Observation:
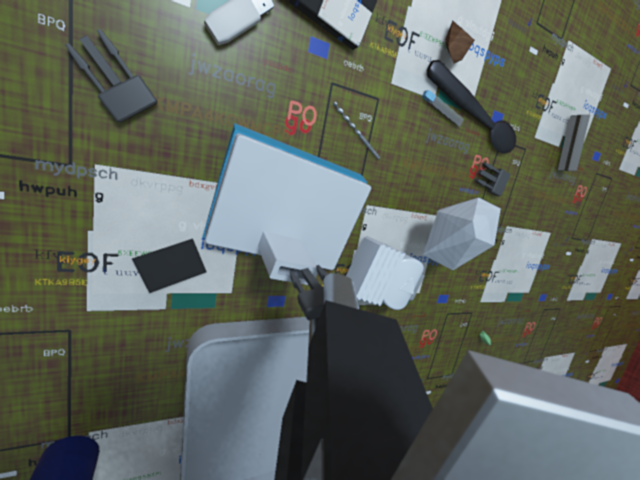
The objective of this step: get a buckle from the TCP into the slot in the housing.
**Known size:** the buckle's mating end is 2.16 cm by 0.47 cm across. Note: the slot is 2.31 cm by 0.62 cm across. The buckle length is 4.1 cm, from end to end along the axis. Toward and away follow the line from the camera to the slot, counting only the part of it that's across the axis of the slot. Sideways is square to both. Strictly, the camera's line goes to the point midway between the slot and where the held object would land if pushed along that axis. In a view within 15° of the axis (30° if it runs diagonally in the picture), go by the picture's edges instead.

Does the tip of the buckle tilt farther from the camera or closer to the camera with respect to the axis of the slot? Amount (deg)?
2° farther
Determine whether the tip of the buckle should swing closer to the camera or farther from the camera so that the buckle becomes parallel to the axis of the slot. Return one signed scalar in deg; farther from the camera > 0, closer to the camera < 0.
-2
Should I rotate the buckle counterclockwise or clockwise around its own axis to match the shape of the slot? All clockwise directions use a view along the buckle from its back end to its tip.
clockwise
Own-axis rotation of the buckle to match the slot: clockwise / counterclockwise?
clockwise
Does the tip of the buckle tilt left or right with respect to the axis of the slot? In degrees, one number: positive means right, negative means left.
-2
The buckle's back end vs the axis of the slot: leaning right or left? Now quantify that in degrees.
2° right
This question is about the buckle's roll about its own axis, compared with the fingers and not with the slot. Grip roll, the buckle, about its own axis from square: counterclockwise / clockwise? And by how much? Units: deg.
22° counterclockwise
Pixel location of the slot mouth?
(295, 273)
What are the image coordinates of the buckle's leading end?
(304, 271)
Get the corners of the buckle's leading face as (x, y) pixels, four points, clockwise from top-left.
(289, 271), (319, 264), (319, 270), (290, 278)
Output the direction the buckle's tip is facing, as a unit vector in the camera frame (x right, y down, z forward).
[-0.36, -0.38, 0.85]
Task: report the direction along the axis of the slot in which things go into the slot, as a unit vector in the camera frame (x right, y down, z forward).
[-0.34, -0.42, 0.84]
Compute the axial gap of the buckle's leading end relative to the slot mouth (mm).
3
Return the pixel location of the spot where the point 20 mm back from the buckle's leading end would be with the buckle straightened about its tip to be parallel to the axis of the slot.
(315, 289)
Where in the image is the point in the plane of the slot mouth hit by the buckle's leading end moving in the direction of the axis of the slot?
(303, 269)
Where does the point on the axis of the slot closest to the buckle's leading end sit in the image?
(296, 275)
